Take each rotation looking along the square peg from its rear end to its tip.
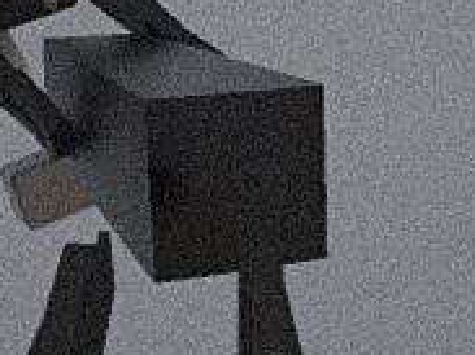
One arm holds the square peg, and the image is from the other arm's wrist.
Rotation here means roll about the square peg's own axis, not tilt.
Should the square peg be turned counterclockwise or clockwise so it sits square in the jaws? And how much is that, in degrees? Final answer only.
clockwise, 16°
